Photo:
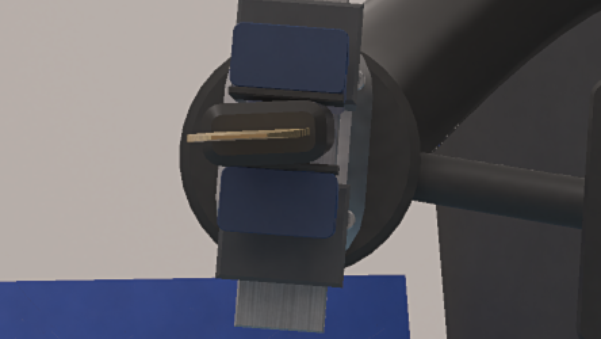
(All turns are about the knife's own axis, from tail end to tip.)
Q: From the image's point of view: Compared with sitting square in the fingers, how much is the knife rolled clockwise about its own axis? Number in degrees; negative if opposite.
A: -7

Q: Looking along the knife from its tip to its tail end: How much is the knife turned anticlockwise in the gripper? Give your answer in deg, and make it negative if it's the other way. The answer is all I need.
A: 7

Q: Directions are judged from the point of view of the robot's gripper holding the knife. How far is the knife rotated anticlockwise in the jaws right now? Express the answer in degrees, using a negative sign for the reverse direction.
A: -7
